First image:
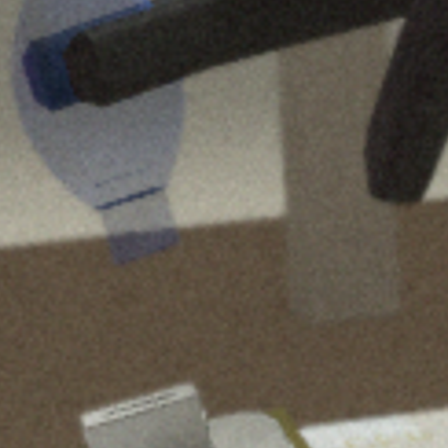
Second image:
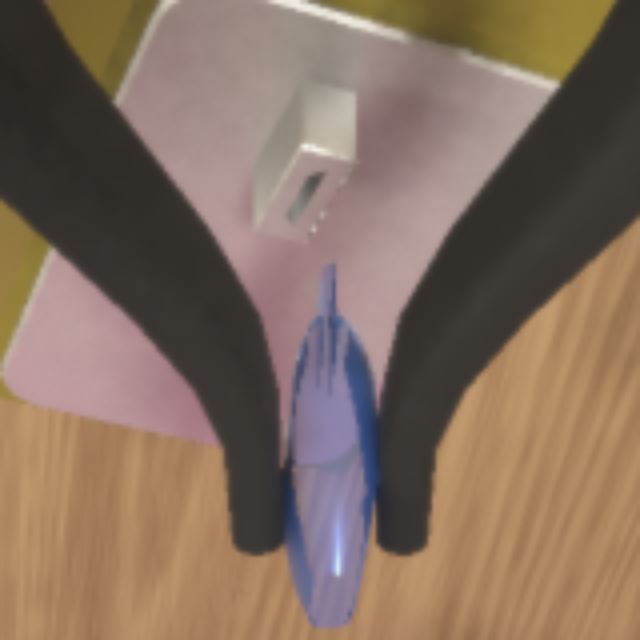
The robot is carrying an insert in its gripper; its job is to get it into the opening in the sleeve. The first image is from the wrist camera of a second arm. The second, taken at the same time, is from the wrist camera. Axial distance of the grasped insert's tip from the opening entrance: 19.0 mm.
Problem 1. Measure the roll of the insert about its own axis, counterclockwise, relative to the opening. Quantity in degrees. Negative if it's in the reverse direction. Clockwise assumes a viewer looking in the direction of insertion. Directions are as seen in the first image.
18
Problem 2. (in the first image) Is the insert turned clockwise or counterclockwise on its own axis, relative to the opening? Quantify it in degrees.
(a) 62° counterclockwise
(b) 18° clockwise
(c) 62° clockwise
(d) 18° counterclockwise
d
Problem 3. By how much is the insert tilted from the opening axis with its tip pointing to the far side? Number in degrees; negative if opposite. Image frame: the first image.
0
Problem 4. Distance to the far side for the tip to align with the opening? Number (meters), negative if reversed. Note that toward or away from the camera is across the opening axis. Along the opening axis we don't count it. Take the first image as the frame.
-0.0002
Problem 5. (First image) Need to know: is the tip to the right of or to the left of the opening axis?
right
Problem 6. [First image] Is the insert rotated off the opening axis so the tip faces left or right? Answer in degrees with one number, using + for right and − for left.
-1
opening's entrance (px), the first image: (138, 405)
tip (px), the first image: (145, 254)
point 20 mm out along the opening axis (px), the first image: (95, 261)
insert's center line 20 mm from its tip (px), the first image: (105, 106)
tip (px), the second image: (325, 289)
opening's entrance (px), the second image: (303, 197)
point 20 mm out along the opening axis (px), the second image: (302, 332)
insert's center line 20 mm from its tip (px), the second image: (329, 443)
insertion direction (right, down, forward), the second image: [0.00, -0.86, 0.51]
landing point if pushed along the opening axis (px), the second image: (325, 161)
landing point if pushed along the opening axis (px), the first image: (186, 390)
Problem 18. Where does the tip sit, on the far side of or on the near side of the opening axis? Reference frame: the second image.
near side
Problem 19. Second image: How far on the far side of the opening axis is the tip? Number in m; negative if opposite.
-0.0061
